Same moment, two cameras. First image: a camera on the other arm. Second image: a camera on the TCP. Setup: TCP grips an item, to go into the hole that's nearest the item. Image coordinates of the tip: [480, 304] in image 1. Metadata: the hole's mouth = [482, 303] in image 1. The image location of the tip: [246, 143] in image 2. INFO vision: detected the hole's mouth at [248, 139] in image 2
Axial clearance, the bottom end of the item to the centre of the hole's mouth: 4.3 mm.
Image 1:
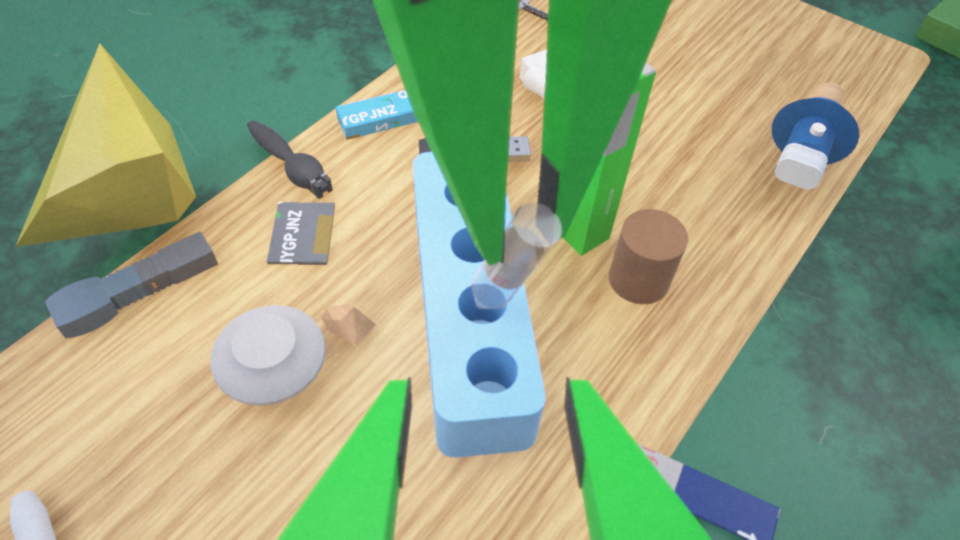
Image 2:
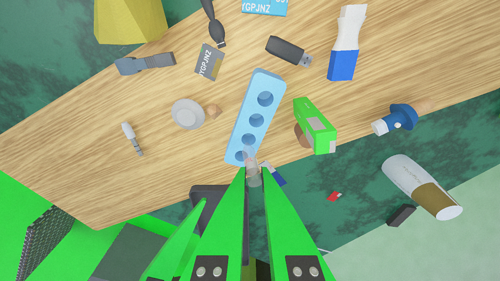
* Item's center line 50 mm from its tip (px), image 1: [532, 231]
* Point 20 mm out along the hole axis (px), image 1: [484, 268]
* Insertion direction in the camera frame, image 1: [-0.03, 0.59, 0.80]
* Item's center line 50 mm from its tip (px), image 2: [254, 179]
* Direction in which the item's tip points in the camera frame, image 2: [-0.17, -0.70, 0.69]
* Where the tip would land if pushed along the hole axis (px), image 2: [246, 141]
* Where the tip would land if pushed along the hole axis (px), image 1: [480, 311]

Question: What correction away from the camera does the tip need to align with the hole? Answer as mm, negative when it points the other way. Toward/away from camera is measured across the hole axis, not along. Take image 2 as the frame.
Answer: -3

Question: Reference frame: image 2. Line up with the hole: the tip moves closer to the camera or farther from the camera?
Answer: Closer

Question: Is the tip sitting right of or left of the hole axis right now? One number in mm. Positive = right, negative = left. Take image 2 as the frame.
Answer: -2

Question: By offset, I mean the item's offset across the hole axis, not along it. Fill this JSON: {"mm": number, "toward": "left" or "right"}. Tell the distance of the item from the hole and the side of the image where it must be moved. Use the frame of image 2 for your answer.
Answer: {"mm": 2, "toward": "right"}

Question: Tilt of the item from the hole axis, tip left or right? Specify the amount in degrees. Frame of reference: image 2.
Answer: Left, 10 degrees

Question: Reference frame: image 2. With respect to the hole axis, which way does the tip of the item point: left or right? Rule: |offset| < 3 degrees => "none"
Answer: Left

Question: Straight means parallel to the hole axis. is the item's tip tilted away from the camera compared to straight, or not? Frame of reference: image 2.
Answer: no

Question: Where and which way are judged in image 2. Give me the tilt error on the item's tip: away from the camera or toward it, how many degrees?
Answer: Toward the camera, 14°

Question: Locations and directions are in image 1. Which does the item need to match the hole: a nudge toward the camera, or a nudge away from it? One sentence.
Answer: It needs a nudge away from the camera.

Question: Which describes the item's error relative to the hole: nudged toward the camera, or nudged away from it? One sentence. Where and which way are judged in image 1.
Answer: It's nudged toward the camera.
